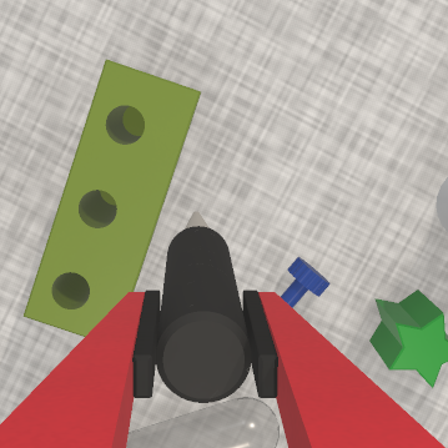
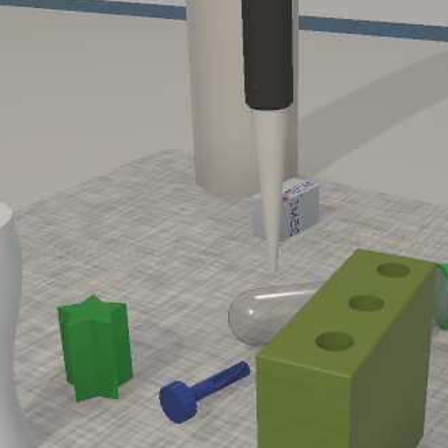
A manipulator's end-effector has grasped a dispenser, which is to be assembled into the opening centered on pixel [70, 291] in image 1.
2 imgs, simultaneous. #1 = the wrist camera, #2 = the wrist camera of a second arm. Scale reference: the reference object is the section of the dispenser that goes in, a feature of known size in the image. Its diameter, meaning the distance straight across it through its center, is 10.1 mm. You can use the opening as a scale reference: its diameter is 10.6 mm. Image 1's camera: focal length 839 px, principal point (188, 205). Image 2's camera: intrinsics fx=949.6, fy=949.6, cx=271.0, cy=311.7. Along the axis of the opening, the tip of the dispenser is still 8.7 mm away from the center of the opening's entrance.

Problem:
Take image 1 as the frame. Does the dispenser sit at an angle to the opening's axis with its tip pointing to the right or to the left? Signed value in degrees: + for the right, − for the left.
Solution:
-1
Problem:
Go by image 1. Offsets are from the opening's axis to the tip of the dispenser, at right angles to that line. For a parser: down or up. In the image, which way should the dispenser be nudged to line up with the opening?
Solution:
down
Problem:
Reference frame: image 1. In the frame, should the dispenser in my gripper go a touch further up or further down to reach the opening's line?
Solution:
down
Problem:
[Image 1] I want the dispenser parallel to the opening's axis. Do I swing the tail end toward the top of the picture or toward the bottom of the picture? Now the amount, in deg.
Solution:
up, 2°
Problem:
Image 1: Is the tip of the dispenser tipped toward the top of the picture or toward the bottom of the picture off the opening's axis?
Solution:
up
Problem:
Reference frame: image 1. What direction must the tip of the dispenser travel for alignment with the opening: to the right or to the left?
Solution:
left
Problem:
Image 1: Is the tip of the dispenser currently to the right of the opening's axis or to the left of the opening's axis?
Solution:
right
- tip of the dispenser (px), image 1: (196, 215)
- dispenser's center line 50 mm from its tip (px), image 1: (198, 257)
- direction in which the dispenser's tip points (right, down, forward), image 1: [0.00, -0.16, 0.99]
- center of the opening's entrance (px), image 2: (393, 270)
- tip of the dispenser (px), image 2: (273, 271)
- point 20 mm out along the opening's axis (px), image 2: (397, 209)
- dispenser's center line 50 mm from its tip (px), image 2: (269, 98)
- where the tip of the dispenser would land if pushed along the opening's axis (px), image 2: (273, 298)
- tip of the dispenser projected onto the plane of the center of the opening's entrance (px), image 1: (196, 210)
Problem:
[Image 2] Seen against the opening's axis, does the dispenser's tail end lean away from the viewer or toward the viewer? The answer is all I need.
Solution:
away
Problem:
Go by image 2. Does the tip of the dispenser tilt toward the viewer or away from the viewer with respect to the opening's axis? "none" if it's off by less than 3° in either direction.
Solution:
none
